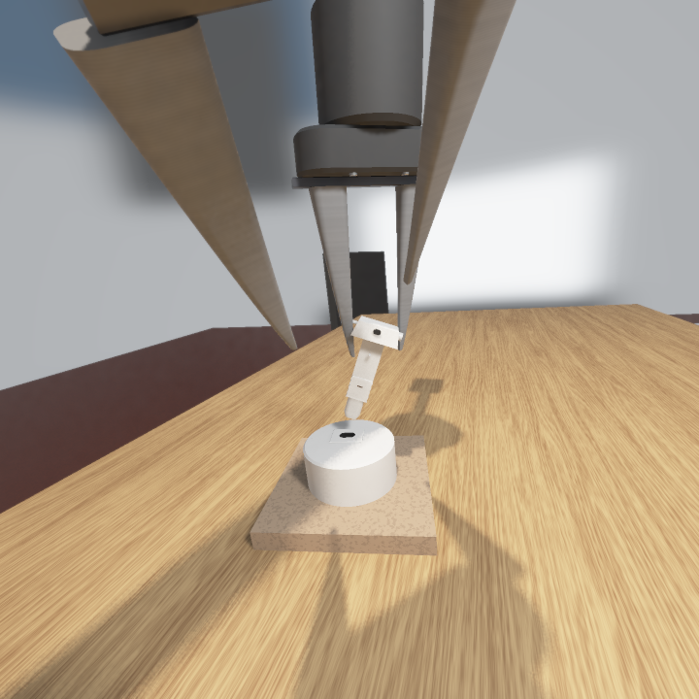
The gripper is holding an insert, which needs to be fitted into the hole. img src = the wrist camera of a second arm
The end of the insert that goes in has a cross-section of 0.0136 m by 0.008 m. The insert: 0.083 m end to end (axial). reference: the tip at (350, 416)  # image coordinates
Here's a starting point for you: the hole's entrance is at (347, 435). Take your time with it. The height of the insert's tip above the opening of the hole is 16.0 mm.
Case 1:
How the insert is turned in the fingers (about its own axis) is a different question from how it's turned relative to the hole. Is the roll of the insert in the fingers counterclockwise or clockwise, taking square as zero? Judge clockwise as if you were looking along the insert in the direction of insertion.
clockwise

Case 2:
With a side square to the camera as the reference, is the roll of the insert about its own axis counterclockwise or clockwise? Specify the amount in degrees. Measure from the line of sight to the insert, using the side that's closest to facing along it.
Unclear from this view: probably between 14° clockwise and 16° counterclockwise. I'd look again from closer, or from another side.

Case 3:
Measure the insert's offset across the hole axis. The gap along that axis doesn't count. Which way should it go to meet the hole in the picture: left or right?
Left

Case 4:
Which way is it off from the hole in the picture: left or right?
Right

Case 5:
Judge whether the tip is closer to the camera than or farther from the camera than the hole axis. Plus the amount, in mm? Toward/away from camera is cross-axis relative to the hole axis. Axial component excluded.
1 mm farther

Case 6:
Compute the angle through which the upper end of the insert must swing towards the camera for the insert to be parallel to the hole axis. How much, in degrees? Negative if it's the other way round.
-3

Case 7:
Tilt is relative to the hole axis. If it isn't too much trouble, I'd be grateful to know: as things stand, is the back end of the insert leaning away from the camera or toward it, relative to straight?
Toward

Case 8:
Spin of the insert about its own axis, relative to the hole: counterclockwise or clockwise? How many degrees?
Hard to tell from this view: somewhere between 24° clockwise and 5° counterclockwise. I'd look again from closer, or from another side.
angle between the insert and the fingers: 19°
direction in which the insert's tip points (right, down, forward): [-0.27, 0.92, 0.27]
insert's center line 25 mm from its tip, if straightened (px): (347, 389)
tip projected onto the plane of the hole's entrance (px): (352, 433)
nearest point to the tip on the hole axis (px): (345, 417)
